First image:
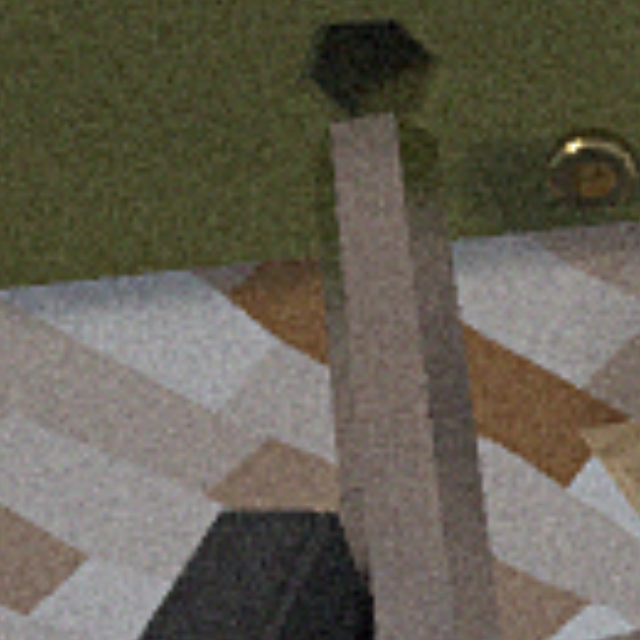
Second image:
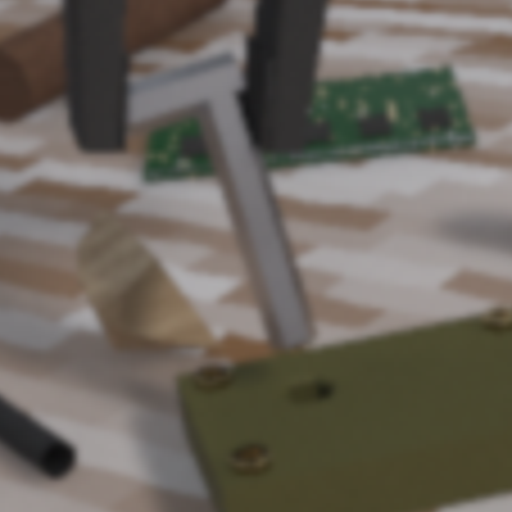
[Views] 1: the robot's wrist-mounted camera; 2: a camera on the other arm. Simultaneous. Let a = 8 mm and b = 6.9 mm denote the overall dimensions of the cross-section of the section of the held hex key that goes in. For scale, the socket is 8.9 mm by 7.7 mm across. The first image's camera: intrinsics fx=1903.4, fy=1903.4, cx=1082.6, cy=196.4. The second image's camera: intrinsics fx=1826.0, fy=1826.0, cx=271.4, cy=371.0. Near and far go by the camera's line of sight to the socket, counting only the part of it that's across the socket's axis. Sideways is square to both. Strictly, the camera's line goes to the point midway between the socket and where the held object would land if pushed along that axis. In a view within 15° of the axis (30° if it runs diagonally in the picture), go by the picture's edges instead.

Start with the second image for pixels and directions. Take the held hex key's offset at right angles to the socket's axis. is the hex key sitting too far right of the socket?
no

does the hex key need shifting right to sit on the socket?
yes

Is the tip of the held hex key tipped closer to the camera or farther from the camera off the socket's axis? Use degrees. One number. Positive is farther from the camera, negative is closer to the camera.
-16

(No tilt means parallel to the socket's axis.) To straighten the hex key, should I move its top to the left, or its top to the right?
Top to the right

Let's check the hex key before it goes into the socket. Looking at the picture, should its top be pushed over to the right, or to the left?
Right

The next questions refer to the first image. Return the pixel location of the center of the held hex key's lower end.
[374, 144]

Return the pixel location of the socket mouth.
[373, 76]

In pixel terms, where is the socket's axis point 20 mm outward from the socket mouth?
[332, 250]

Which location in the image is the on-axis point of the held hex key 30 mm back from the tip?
[417, 544]

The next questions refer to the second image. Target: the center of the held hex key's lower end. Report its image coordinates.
[295, 345]

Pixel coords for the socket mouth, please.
[307, 389]

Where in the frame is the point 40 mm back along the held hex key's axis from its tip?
[218, 99]

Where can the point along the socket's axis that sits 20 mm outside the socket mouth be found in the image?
[293, 274]

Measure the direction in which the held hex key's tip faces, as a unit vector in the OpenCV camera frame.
[0.30, 0.94, 0.16]

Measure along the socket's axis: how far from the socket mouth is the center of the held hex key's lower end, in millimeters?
7.8 mm

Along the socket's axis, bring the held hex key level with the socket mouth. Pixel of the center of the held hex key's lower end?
[301, 389]

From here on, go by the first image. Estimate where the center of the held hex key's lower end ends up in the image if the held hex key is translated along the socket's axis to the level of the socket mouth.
[388, 81]
